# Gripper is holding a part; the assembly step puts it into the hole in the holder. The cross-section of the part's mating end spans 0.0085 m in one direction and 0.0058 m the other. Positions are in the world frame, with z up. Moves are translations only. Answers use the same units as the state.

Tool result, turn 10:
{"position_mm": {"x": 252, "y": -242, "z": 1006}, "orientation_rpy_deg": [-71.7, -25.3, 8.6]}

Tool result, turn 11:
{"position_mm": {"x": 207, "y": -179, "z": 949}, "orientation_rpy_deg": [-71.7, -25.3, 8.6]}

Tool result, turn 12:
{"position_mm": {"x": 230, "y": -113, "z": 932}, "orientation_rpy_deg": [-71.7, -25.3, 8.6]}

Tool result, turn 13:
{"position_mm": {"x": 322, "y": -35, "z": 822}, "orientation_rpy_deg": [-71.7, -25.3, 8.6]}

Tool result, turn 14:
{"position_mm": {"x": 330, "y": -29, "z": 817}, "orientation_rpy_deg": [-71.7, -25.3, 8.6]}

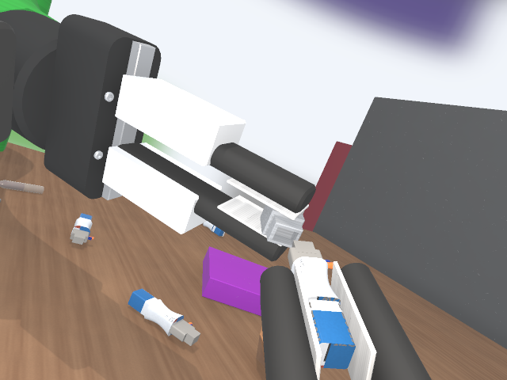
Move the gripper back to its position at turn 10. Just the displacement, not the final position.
{"x": -78, "y": -213, "z": 189}
